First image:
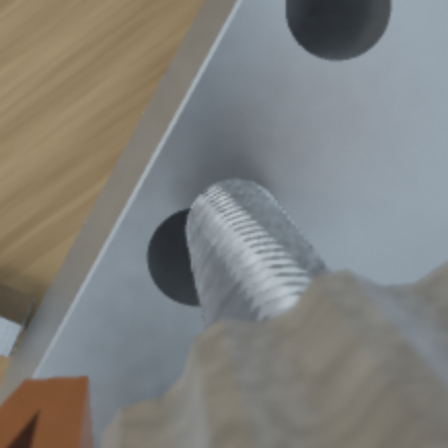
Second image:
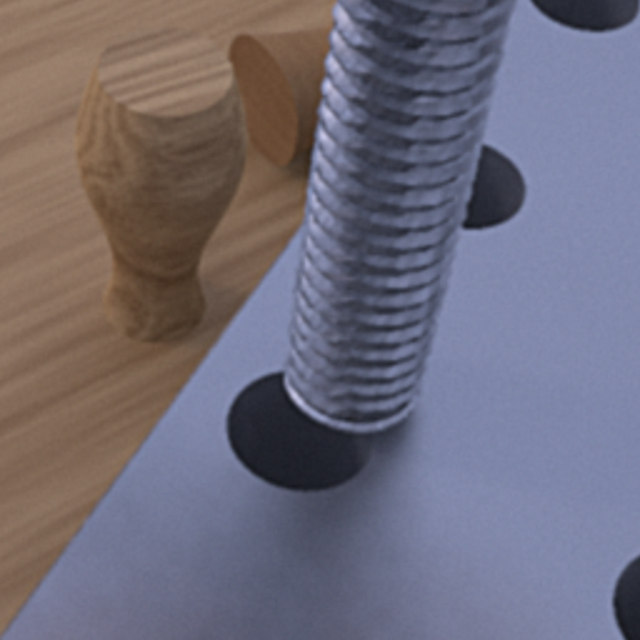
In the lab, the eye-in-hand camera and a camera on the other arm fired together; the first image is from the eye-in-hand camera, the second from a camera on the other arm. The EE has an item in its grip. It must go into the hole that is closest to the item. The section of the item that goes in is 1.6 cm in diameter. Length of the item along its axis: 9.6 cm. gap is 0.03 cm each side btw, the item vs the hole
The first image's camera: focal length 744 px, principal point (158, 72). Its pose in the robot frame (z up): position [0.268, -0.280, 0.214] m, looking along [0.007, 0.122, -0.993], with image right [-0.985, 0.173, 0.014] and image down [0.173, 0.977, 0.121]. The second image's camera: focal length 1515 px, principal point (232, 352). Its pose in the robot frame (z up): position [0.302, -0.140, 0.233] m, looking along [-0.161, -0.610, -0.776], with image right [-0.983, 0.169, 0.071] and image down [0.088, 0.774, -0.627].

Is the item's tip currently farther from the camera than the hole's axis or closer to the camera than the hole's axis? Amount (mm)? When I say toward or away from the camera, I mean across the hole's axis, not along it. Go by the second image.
6.6 mm farther
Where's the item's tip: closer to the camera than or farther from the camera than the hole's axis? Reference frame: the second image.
farther
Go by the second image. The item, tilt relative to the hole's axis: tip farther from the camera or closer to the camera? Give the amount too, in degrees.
4.0° closer
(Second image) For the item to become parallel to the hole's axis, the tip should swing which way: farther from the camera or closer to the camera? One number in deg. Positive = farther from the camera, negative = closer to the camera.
4.0
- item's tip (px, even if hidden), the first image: (234, 226)
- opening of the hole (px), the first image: (198, 257)
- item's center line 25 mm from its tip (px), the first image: (257, 277)
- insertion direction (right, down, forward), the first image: [-0.01, -0.12, 0.99]
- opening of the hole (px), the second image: (301, 429)
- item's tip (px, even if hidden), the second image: (351, 382)
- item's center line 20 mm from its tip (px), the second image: (376, 252)
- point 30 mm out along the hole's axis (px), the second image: (334, 243)
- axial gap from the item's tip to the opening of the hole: 1.6 mm
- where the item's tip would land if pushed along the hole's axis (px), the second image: (350, 390)
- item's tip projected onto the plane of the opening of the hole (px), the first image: (233, 223)
